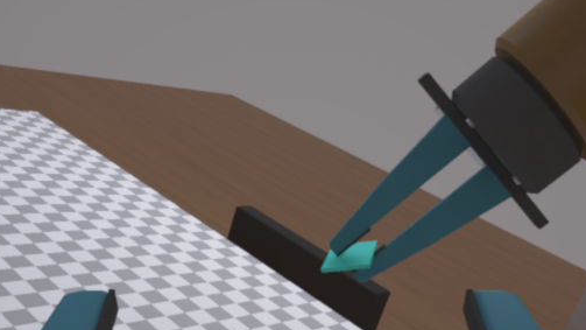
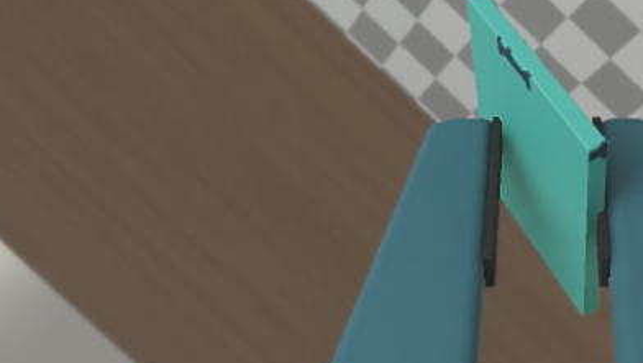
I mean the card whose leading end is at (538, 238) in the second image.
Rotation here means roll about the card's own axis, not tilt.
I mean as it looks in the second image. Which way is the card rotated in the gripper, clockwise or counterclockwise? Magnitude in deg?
31 degrees counterclockwise
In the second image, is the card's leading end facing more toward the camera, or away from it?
away
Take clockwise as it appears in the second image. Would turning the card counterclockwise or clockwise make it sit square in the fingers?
clockwise
